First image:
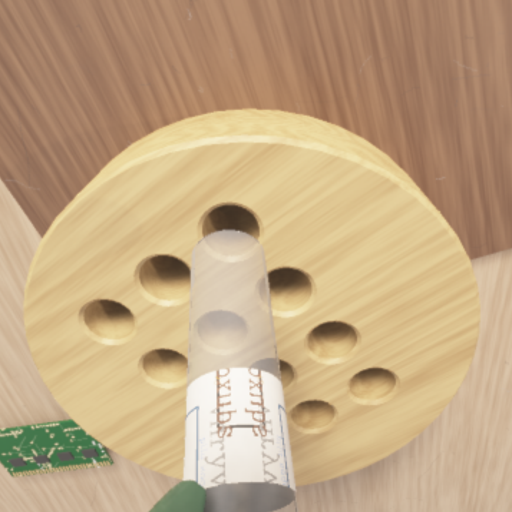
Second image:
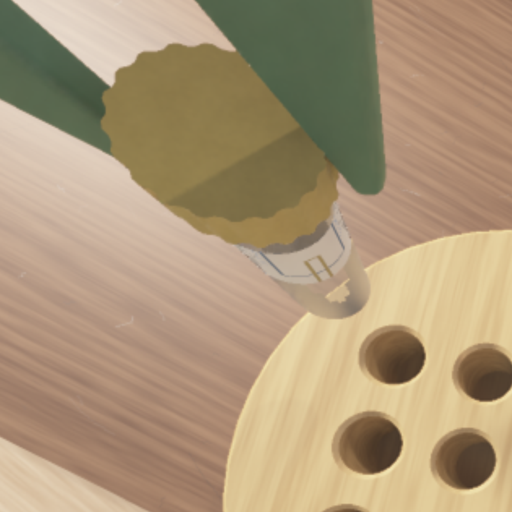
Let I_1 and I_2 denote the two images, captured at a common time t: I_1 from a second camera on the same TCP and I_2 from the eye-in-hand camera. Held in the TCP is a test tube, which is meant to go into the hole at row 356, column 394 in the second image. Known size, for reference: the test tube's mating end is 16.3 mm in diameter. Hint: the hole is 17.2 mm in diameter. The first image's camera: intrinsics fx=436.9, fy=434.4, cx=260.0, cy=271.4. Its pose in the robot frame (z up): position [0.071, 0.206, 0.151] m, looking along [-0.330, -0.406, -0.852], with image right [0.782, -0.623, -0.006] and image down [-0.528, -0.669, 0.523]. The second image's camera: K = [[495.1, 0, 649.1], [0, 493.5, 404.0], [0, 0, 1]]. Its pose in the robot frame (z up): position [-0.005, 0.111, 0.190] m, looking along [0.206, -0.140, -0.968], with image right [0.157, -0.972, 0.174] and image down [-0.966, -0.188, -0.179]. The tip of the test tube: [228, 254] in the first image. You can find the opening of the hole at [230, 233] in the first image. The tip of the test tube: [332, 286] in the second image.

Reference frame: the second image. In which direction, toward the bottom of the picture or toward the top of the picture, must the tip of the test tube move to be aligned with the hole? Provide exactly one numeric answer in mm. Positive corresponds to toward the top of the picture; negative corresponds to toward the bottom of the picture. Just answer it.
-8.5
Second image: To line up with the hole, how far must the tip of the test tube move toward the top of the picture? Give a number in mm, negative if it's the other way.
-8.5
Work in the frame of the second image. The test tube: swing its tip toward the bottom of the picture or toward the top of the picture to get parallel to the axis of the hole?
down
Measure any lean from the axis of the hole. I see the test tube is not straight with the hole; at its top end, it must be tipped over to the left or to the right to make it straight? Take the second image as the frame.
It must be tipped to the left.
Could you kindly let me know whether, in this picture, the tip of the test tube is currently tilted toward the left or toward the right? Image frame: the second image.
The tip is tilted toward the left.
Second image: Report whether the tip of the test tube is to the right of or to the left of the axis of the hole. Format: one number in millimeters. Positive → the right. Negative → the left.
-5.3
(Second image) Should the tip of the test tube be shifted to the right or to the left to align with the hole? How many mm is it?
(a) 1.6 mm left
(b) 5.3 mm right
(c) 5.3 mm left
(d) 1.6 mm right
b
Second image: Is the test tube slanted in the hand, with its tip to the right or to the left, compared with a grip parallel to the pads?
left
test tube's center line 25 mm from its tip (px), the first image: [232, 348]
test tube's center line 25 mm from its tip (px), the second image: [309, 254]
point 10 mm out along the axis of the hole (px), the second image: [382, 346]
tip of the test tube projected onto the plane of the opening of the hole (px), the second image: [377, 328]
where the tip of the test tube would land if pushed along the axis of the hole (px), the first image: [235, 202]
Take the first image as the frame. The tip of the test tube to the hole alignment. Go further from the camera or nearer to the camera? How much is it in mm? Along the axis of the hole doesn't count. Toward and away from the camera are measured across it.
10.0 mm further
